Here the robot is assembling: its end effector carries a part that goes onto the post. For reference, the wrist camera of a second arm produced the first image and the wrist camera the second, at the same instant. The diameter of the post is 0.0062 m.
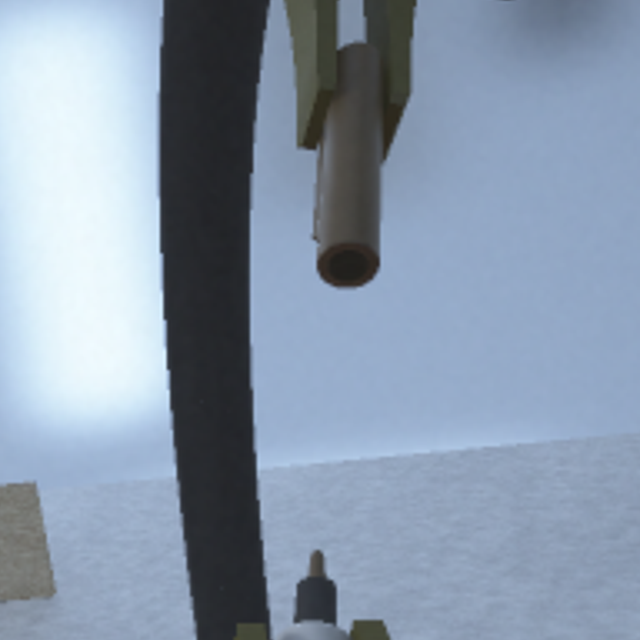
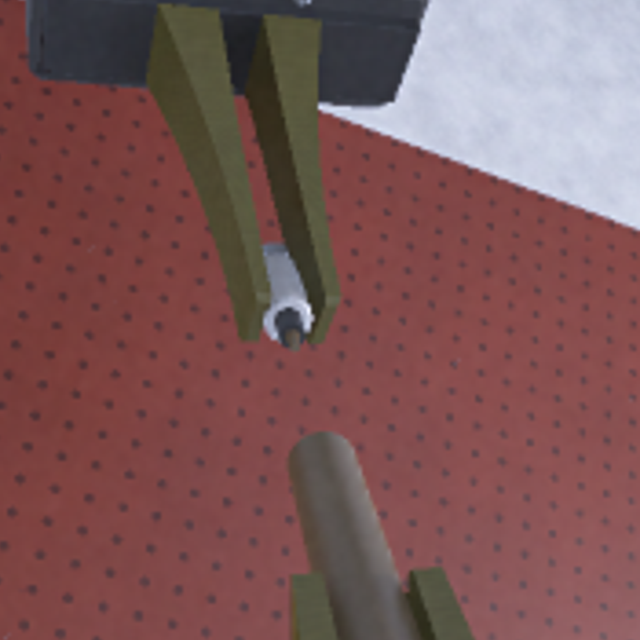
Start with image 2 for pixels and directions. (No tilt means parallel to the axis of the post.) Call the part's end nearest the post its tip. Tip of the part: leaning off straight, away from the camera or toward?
Away

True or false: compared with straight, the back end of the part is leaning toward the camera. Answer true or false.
true

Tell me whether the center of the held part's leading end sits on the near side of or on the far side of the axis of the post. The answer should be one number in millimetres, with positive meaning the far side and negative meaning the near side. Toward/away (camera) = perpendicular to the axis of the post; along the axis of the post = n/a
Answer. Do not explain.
-6.2
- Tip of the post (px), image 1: (317, 554)
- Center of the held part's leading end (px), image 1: (348, 266)
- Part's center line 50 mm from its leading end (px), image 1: (355, 91)
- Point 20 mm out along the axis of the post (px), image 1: (320, 451)
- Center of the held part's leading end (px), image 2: (321, 462)
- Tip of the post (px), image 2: (295, 347)
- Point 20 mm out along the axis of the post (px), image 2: (306, 389)
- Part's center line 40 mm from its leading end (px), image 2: (361, 601)
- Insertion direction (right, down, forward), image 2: [-0.02, -0.54, 0.84]
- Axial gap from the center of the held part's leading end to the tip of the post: 58.3 mm
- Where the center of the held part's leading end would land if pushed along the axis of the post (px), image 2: (284, 322)
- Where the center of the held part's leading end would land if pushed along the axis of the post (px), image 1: (344, 534)
